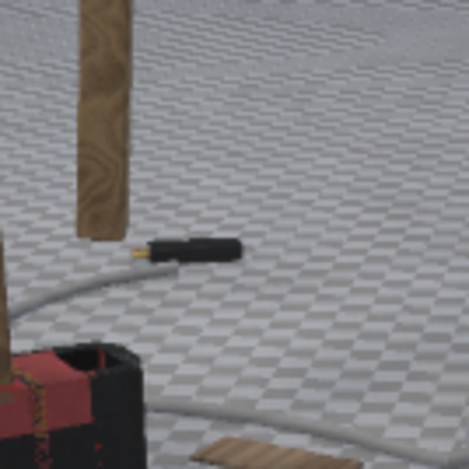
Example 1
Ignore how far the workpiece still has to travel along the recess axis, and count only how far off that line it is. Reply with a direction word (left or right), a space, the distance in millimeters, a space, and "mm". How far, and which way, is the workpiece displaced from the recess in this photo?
right 6.1 mm

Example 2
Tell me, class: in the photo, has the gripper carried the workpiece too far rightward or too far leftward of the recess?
It has carried it too far rightward.

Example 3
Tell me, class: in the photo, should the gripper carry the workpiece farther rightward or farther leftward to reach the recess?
It should carry it farther leftward.

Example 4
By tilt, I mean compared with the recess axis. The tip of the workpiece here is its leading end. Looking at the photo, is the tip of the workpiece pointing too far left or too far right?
It's pointing too far left.

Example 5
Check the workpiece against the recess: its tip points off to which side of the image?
Left

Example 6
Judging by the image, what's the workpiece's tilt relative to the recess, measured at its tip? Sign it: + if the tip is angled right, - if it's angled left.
-4.6°
